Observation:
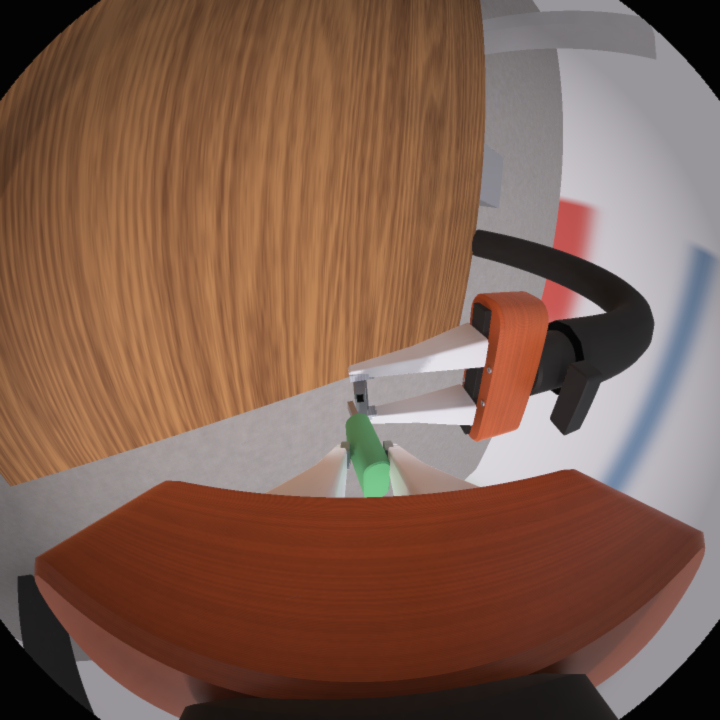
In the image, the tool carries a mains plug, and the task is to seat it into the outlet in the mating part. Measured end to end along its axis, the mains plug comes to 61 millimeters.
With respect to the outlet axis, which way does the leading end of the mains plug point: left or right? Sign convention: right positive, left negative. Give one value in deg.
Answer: -15

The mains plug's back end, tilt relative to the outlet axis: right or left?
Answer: Right

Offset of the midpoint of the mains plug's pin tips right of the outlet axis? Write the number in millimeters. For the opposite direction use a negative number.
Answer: -8.0

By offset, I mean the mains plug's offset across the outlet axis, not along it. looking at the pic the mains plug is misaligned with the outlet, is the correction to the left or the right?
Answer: to the right

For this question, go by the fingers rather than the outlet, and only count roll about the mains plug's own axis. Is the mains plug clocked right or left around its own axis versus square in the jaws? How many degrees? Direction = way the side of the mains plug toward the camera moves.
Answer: 0°

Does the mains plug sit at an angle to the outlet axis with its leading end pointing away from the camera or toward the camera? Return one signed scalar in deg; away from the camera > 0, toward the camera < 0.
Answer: 1

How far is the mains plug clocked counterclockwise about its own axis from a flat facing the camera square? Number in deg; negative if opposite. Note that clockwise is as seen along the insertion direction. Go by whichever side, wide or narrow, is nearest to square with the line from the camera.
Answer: -14

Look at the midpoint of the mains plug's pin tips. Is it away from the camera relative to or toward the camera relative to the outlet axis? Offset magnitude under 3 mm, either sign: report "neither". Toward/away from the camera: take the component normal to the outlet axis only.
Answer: neither

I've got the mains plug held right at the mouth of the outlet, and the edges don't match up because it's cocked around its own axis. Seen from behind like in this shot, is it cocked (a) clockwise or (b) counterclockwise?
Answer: a
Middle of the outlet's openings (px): [361, 409]
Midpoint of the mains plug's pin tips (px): [350, 416]
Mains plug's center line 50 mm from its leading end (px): [371, 468]
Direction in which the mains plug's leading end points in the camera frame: [-0.27, -0.47, 0.84]
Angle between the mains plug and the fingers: 34°
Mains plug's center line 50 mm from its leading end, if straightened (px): [349, 471]
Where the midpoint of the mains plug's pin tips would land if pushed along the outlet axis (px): [350, 410]
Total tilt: 15°
